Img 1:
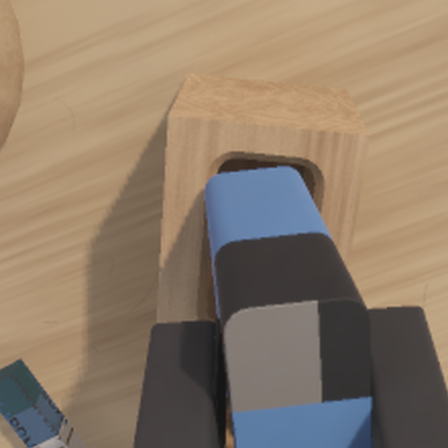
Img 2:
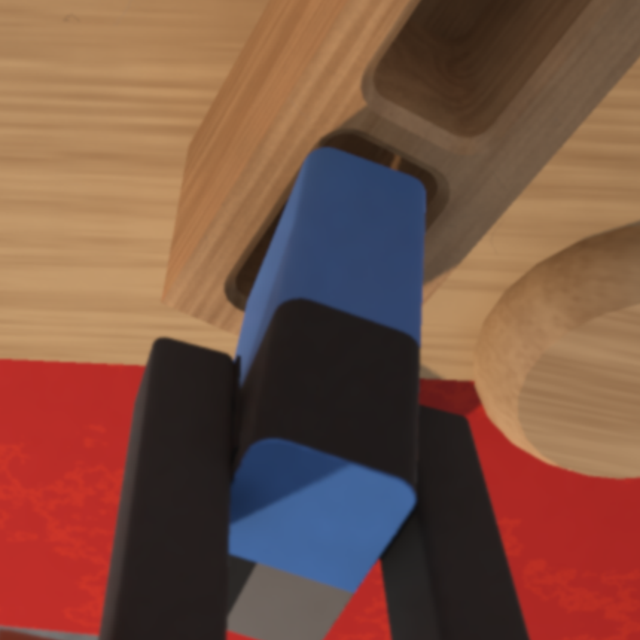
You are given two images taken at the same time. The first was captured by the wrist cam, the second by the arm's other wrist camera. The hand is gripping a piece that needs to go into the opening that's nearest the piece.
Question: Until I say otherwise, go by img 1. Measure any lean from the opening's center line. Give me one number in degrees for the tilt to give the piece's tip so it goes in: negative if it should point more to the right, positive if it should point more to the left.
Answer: -6°
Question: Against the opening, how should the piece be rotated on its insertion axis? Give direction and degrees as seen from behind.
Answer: Clockwise 10°
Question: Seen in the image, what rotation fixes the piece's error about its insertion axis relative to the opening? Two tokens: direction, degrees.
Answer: clockwise 10
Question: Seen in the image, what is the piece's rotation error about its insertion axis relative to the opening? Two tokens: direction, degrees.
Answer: anticlockwise 10
